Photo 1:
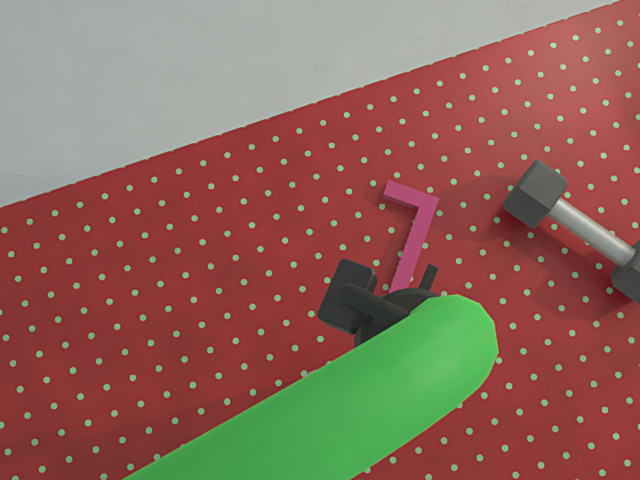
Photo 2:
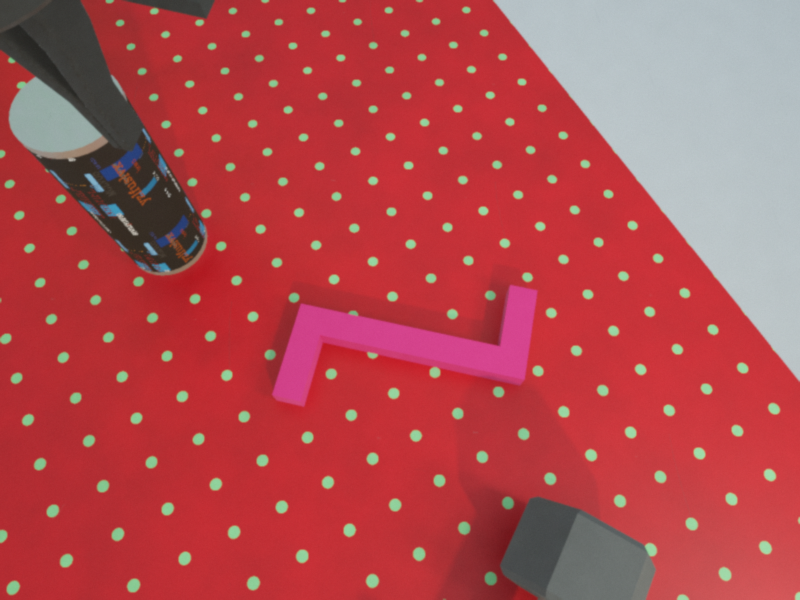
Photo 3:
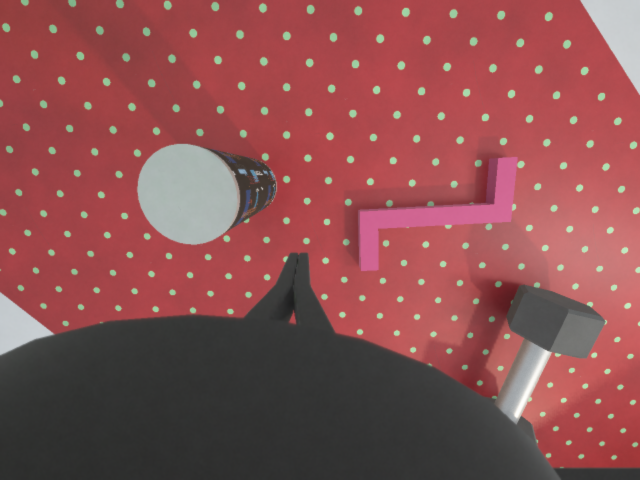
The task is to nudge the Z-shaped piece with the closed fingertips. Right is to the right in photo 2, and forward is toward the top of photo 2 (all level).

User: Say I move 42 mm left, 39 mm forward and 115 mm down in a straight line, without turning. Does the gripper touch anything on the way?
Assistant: Yes.
